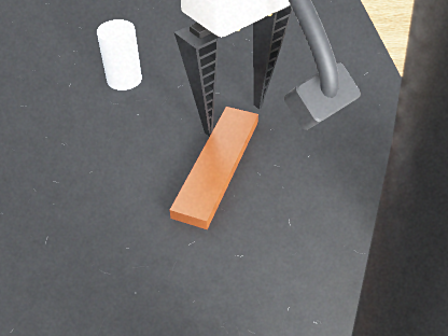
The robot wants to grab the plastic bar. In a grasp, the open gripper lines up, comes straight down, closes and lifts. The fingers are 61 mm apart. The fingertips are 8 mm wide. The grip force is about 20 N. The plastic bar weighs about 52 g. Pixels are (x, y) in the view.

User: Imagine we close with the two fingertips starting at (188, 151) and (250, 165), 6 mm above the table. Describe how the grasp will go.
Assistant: It's held firmly, and lifts cleanly.
